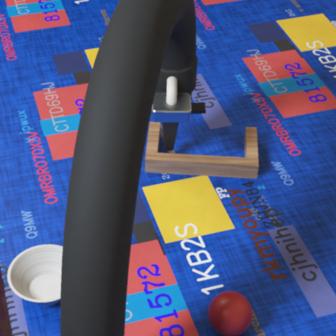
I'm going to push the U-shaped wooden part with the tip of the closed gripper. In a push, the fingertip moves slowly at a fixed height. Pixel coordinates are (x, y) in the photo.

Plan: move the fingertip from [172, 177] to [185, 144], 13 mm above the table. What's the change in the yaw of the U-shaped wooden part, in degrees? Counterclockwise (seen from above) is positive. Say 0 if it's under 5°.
-27
